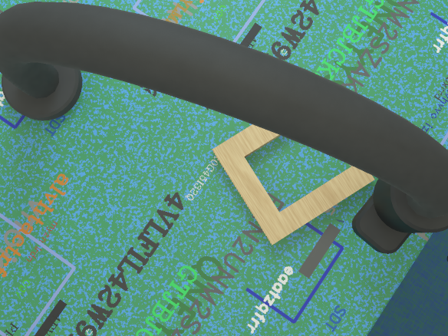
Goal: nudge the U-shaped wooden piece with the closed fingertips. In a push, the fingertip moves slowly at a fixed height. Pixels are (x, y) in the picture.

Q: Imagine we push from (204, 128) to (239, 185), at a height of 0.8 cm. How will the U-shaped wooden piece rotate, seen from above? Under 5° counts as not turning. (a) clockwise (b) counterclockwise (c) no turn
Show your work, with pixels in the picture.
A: In the picture, it goes mostly down.
The center of mass is at (283, 170).
The push's line passes left of the center of mass.
Pushing down, left of the center of mass, turns it counterclockwise.
Answer: b
